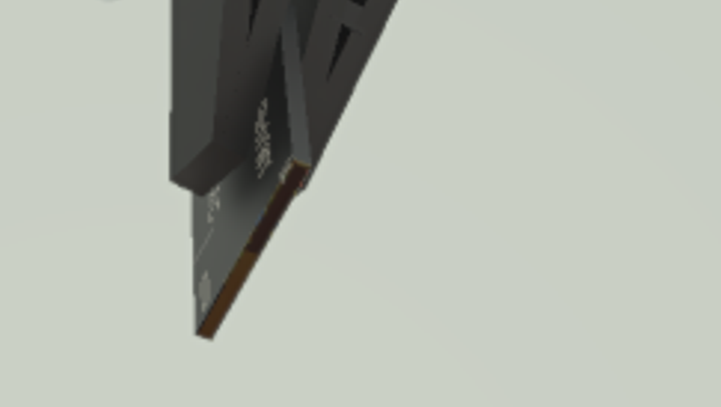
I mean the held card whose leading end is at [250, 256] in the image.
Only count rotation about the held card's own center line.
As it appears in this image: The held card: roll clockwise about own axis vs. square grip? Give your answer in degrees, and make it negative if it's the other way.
-6
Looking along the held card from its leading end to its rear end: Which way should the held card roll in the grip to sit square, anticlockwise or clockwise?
clockwise
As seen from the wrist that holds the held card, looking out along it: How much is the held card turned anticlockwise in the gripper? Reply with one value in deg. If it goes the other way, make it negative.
-6
